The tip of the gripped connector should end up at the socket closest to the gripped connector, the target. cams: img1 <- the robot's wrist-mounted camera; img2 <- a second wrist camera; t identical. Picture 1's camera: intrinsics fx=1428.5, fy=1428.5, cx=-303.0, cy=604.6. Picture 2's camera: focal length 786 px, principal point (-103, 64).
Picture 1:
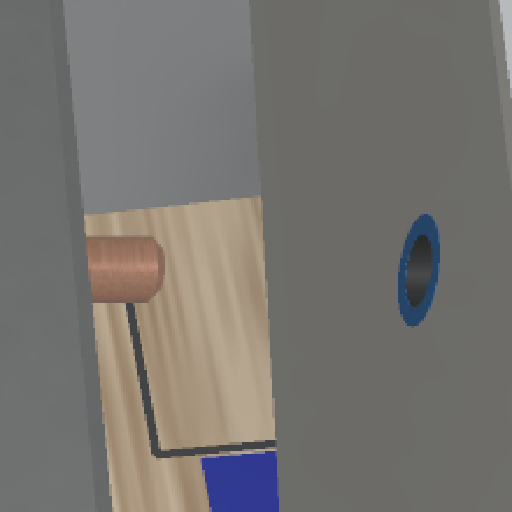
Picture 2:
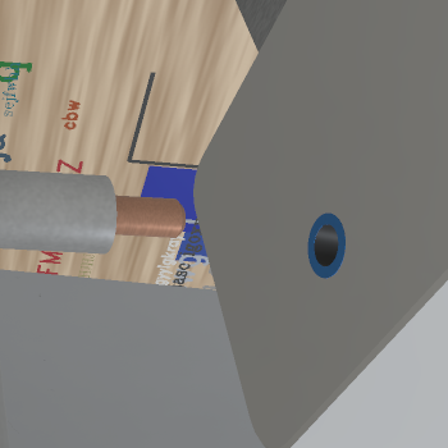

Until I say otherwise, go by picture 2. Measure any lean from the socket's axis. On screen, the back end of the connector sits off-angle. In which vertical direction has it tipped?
Down
